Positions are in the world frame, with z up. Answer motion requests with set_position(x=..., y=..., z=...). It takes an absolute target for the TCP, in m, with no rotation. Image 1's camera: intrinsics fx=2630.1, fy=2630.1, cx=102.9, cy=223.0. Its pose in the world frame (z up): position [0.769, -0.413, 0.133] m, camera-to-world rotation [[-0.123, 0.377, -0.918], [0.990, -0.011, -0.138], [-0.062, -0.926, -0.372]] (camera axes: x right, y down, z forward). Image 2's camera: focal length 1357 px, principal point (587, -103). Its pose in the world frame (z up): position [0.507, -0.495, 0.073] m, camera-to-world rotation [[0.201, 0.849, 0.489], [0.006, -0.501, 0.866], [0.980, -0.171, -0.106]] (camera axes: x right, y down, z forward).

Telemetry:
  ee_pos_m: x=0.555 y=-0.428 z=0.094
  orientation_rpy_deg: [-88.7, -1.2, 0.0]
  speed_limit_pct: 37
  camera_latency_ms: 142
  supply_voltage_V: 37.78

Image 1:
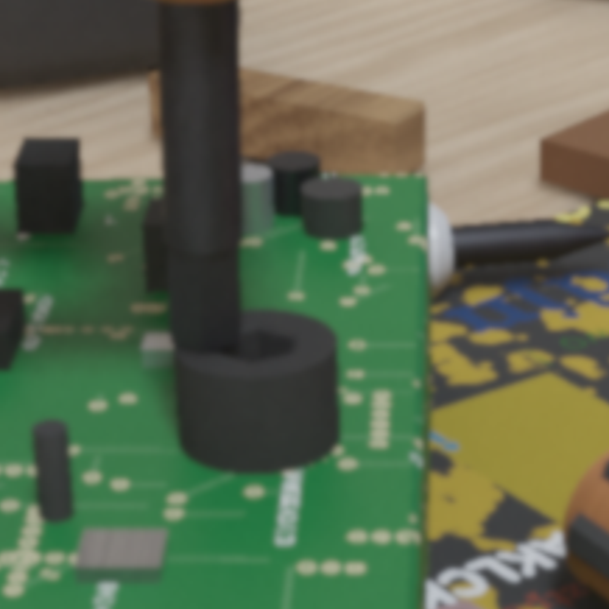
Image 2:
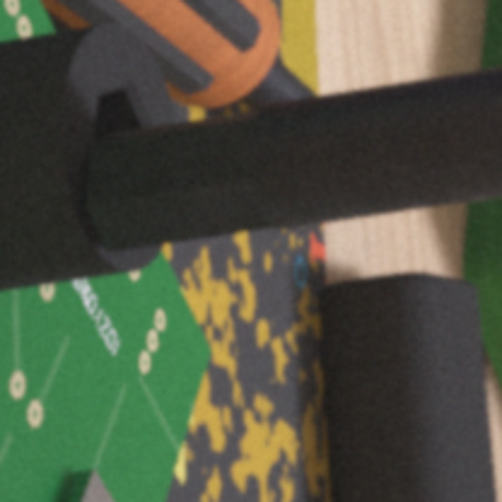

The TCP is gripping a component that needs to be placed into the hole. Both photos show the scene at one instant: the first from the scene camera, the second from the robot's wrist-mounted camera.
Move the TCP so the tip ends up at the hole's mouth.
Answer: set_position(x=0.555, y=-0.424, z=0.094)
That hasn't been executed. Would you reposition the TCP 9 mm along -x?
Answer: set_position(x=0.546, y=-0.428, z=0.094)
